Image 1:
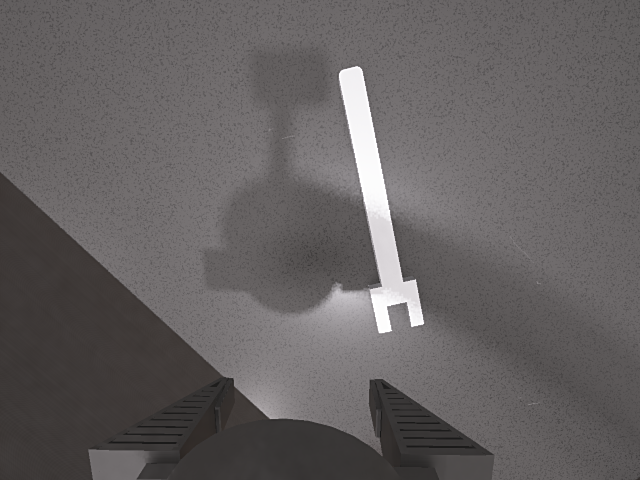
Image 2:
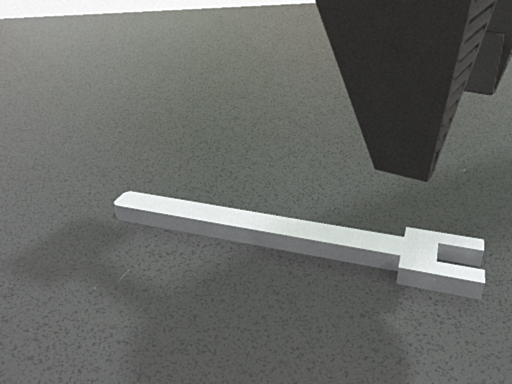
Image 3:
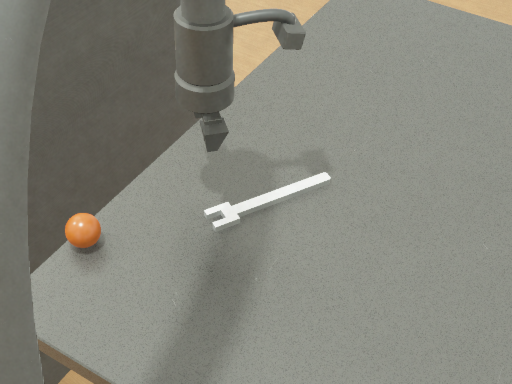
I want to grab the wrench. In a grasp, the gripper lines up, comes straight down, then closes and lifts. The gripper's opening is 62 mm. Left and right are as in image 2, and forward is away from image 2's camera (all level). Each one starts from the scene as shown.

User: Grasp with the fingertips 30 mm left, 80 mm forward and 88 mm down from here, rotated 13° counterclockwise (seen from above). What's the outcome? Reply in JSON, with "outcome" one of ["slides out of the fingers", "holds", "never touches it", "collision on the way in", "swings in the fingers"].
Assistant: {"outcome": "holds"}

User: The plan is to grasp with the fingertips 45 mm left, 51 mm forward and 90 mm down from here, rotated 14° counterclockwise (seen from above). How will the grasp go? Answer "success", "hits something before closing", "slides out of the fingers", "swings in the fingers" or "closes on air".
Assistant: hits something before closing

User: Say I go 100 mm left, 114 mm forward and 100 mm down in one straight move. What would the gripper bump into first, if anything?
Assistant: The table

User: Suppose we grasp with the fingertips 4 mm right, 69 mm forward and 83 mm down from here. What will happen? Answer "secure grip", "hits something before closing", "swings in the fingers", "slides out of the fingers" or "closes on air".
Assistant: closes on air

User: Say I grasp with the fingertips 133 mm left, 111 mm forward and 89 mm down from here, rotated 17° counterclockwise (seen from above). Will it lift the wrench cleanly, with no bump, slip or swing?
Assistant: No.

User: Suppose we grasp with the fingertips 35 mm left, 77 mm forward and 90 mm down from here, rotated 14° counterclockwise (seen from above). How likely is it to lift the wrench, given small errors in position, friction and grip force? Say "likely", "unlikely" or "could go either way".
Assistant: likely

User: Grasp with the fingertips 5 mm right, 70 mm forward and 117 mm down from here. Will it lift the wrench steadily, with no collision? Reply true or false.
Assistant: false

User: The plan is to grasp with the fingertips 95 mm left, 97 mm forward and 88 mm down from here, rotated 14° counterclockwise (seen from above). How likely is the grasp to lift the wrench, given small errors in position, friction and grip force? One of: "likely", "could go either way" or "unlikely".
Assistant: likely
